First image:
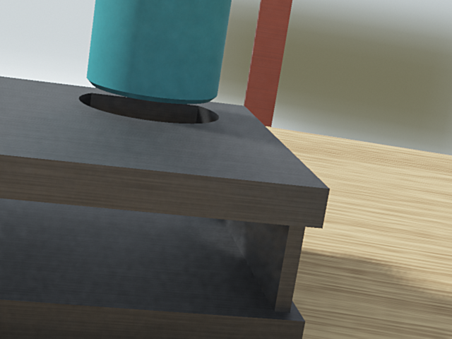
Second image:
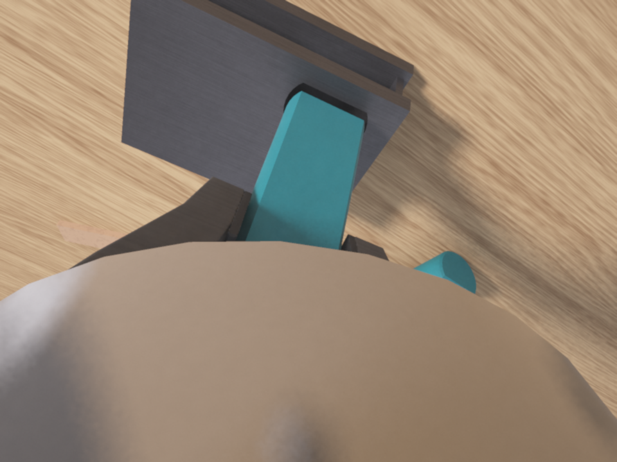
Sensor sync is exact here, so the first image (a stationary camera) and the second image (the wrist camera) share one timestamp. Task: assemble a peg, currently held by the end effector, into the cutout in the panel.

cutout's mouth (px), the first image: (149, 107)
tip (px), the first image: (151, 90)
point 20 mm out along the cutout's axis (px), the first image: (161, 19)
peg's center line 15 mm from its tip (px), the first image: (160, 25)
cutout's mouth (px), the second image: (324, 117)
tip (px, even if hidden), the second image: (324, 121)
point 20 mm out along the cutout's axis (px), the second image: (315, 150)
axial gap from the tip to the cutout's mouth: 3.6 mm
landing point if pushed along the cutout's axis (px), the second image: (326, 115)
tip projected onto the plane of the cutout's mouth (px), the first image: (149, 106)
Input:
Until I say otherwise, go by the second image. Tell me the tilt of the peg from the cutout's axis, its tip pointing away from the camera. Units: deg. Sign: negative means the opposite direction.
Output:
0
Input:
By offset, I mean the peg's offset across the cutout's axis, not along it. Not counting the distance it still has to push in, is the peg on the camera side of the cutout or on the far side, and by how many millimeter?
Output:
On the camera side, 0.9 mm.
